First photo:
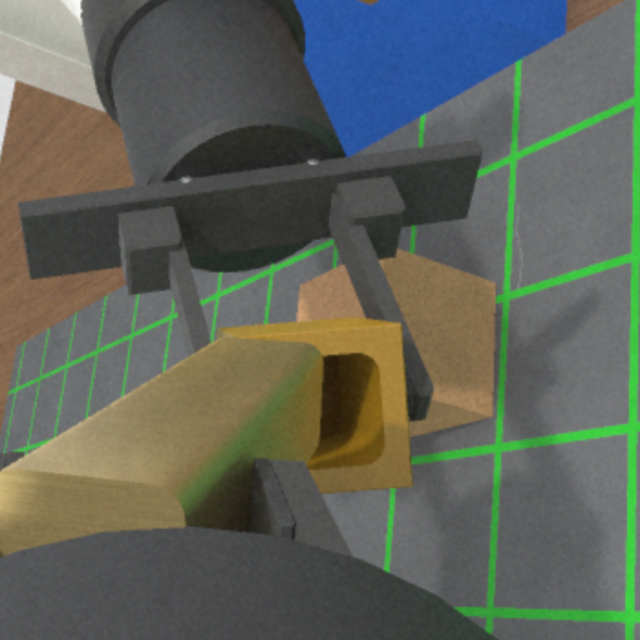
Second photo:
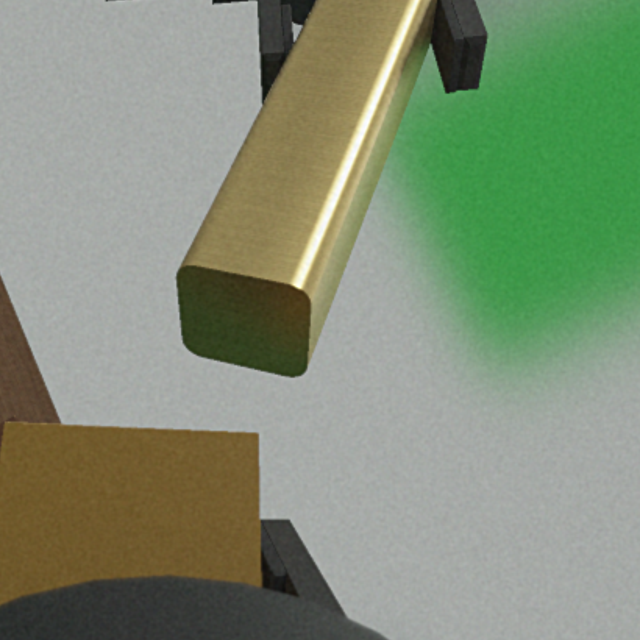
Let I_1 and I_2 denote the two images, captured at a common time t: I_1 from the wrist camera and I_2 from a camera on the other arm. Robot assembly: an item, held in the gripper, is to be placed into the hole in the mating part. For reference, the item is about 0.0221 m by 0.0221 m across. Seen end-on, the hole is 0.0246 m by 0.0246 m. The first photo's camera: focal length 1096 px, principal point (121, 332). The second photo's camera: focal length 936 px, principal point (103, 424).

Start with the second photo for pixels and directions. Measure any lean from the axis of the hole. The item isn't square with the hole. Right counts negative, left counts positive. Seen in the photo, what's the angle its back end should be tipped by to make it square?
19°
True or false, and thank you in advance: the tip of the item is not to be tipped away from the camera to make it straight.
False
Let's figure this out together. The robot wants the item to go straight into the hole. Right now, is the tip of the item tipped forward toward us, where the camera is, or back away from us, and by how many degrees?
Forward toward us, 4 degrees.
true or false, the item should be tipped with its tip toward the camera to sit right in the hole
false
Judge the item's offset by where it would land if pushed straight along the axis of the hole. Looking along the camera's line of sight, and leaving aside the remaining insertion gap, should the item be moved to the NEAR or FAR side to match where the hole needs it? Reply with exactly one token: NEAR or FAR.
FAR
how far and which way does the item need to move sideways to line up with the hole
16.8 mm left
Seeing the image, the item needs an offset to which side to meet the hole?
The left
